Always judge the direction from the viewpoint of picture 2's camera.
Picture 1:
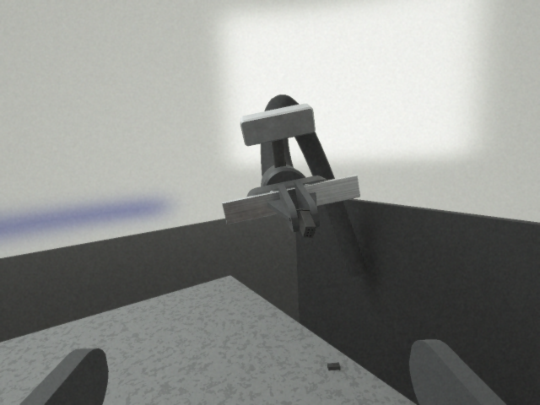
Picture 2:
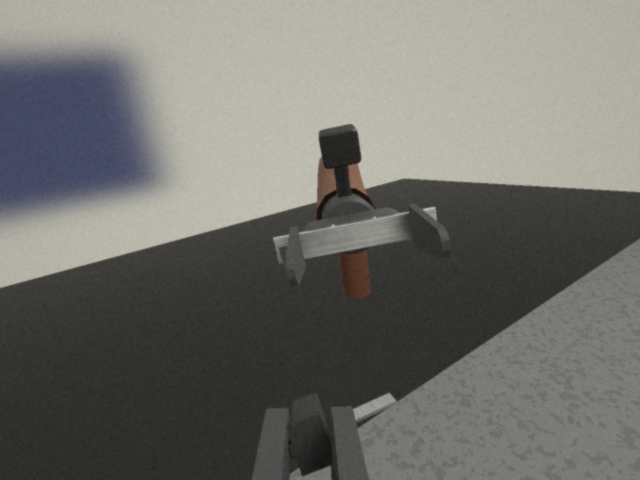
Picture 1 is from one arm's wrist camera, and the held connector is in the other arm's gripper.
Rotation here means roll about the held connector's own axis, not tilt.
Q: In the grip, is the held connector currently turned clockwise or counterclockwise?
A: counterclockwise
